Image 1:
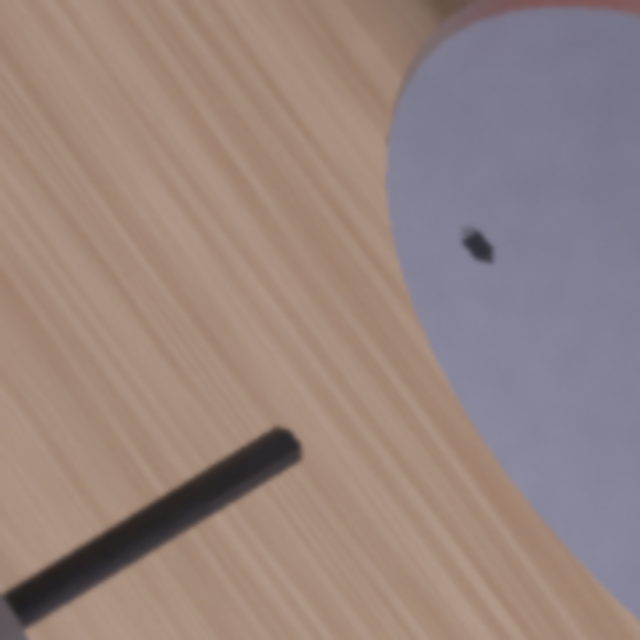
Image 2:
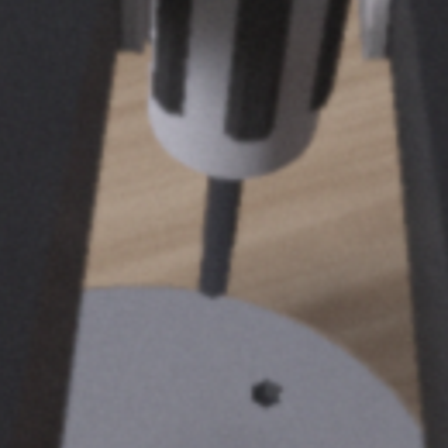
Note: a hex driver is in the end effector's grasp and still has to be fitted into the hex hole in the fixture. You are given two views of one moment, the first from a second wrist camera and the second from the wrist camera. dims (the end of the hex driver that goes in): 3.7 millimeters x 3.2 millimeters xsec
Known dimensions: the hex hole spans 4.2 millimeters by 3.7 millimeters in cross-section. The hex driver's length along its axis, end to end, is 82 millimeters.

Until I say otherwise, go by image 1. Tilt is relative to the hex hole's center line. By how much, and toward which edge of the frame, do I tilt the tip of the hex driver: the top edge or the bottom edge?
3° toward the top edge
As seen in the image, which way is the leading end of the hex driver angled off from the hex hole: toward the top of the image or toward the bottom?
bottom
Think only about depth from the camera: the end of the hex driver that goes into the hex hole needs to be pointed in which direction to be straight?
Toward the camera
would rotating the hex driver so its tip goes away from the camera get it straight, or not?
no
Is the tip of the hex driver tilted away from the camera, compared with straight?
Yes
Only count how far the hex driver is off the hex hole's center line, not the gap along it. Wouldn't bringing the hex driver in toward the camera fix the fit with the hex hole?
Yes
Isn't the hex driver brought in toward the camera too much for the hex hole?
No
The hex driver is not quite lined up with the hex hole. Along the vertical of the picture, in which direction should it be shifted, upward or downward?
Upward
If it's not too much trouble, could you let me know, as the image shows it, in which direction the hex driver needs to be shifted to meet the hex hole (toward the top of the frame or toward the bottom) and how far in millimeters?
Toward the top of the frame, 5.1 mm
